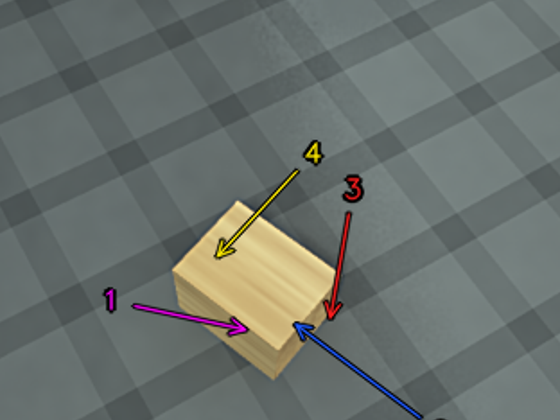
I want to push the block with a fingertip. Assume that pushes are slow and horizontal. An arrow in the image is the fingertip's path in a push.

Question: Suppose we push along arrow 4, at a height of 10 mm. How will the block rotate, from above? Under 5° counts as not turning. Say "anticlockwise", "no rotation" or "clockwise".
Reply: anticlockwise
